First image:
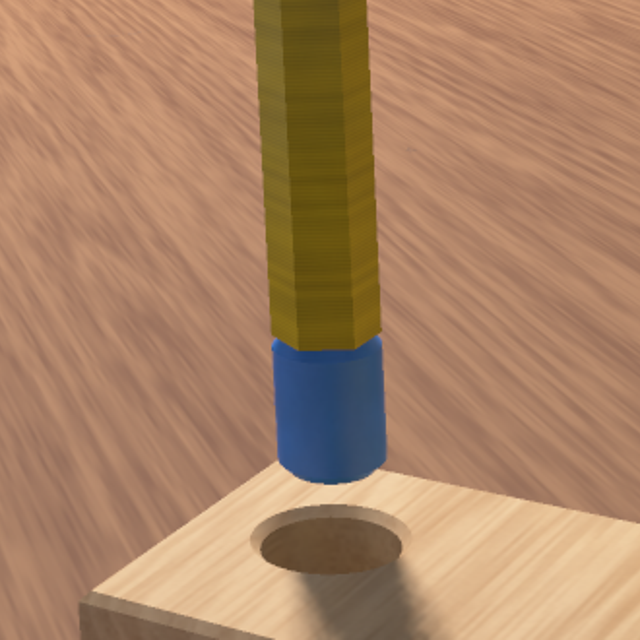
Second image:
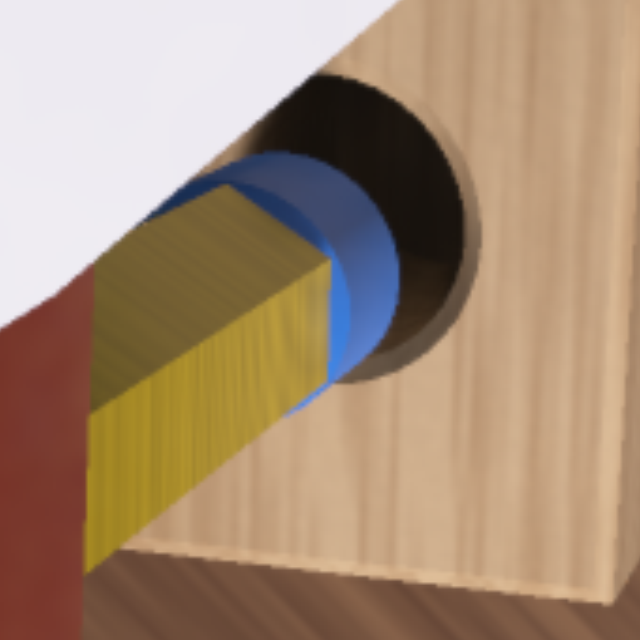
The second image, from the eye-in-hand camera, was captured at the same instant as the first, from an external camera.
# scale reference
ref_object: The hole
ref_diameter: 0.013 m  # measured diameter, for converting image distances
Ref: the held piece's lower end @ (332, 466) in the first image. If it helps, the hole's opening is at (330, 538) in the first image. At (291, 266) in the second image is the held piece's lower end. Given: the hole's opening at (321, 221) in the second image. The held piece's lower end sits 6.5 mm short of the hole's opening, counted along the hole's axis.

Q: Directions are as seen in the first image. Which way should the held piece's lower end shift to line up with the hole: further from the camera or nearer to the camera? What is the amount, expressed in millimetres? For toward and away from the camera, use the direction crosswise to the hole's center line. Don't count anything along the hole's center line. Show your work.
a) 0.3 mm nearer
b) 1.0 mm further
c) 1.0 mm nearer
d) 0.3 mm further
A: The first image: leading end at (332, 466), hole at (330, 538)
The second image: leading end at (291, 266), hole at (321, 221)
Let g be the gap along the axis, d the offset away from the first image's camera, and s the offset to the right in the first image
s ≈ 0.5 mm
In the first image it looks 6.3 mm out along the axis: 0.91 g + 0.42 d = 6.3
In the second image it looks 1.0 mm across the axis (down is positive): 1.0 d - 0.08 s = 1.0
Solving: g = 6.4 mm, d = 1.0 mm
=> c
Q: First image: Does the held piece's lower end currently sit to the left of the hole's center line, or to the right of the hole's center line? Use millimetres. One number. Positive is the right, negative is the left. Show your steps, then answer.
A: Leading end at (332, 466), hole at (330, 538)
Gap along the axis ≈ 6.5 mm
Pushed straight in, it lands at (336, 533)
Its miss has a component of 5.5 px to the right
Scale that way ≈ 10.97 px/mm
Offset = 5.5 / 10.97 = 0.5 mm
=> 0.5
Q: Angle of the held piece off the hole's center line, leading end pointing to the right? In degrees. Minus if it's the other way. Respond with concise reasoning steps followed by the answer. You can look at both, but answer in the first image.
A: Leading end at (332, 466)
30 mm back along its center line: (317, 148)
If it were straight, that would be at (318, 148)
The difference has a component of 1.1 px to the left
At about 11.28 px/mm, that's 1.1 / 11.28 = 0.1 mm
Its rear end leans asin(0.1 / 30) = 0° that way
=> 0
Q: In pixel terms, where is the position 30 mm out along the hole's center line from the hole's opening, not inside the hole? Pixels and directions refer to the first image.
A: (316, 222)
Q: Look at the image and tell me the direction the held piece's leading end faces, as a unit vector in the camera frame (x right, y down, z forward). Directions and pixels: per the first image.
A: [0.06, 0.98, 0.17]
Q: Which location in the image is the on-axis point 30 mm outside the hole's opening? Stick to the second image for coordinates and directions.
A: (156, 320)
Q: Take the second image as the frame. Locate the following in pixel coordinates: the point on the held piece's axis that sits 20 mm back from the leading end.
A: (181, 334)
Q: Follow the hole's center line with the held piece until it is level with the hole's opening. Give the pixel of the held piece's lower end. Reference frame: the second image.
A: (322, 246)
